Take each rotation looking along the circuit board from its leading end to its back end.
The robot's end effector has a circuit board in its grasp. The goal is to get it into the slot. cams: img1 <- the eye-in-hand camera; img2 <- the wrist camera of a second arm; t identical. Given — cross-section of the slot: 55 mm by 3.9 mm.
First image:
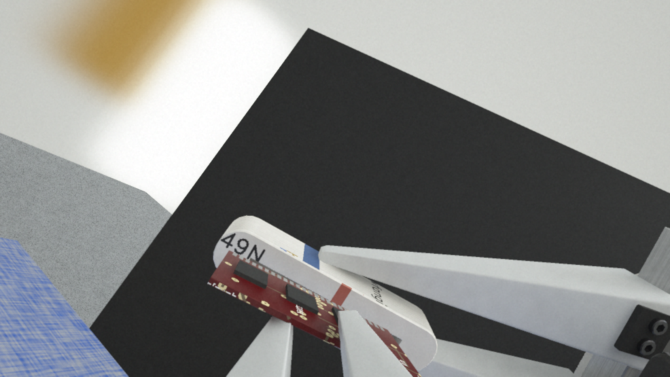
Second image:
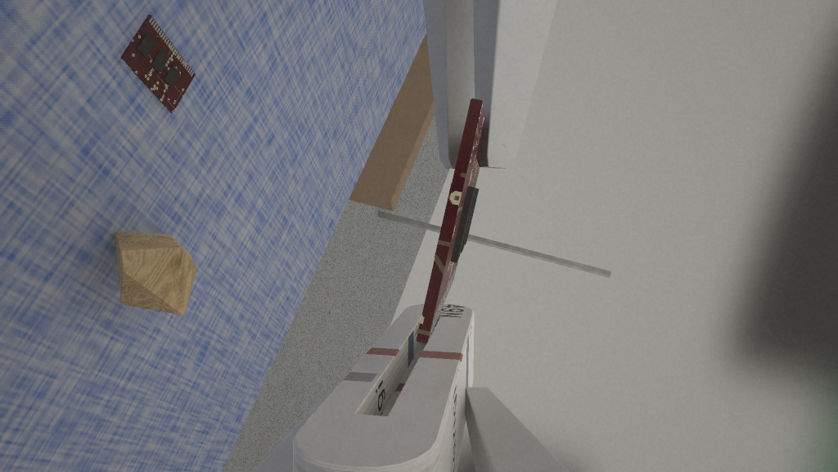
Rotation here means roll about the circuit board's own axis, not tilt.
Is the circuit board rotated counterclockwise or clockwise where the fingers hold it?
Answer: counterclockwise
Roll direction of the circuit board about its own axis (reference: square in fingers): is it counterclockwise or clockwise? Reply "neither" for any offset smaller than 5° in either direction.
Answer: counterclockwise
